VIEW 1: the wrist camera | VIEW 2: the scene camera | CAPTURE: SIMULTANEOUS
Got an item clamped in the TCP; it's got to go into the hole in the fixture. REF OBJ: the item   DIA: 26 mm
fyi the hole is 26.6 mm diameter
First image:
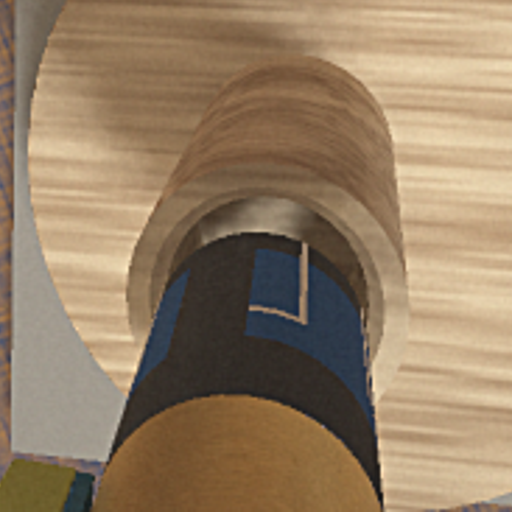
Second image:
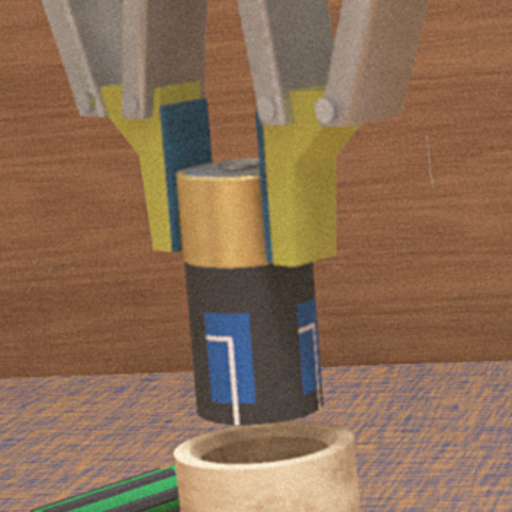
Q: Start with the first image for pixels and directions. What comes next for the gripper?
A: Tilt the item's tail end 3° to the left, pivoting on its tip. Then guide it straight in.
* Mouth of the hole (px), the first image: [265, 304]
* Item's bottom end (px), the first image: [259, 335]
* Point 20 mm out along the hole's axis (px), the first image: [247, 398]
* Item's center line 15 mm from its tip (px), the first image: [251, 414]
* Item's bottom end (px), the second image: [260, 408]
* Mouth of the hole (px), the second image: [263, 444]
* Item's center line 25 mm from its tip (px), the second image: [250, 289]
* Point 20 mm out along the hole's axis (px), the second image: [253, 349]
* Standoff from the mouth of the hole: 7.5 mm
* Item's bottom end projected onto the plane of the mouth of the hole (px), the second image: [263, 444]
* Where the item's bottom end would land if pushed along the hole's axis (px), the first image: [265, 304]
